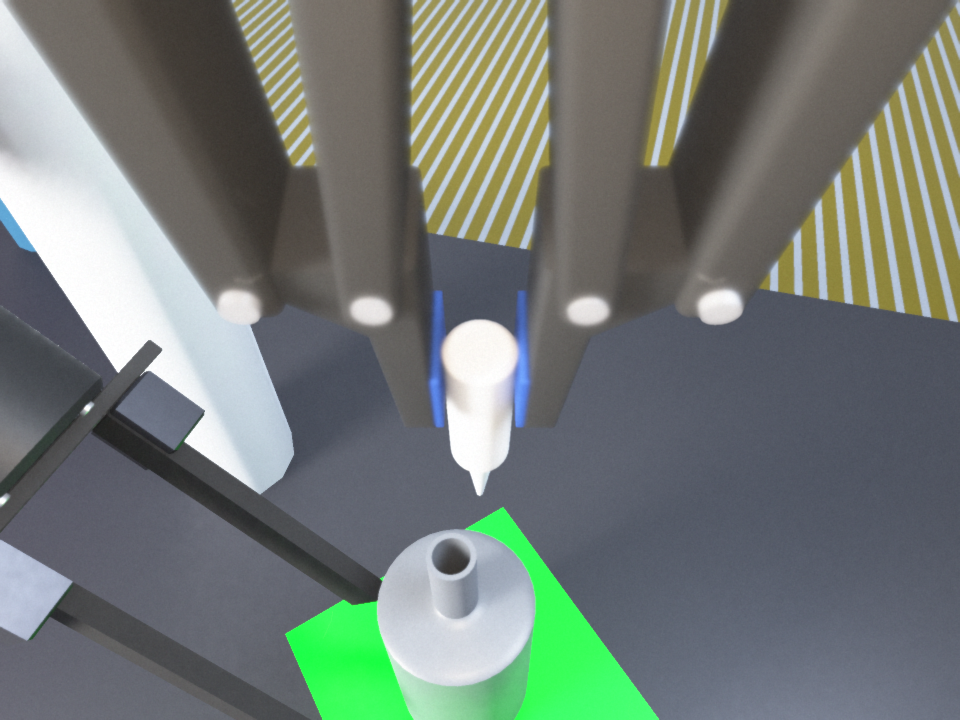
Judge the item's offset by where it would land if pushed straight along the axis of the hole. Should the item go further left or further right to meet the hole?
left
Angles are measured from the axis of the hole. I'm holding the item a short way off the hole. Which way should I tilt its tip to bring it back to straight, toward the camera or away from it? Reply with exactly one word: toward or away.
toward
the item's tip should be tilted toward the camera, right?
yes
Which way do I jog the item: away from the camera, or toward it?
away
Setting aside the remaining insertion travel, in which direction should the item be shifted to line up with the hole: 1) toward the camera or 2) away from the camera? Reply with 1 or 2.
2
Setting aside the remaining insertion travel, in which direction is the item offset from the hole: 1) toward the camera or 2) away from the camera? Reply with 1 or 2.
1
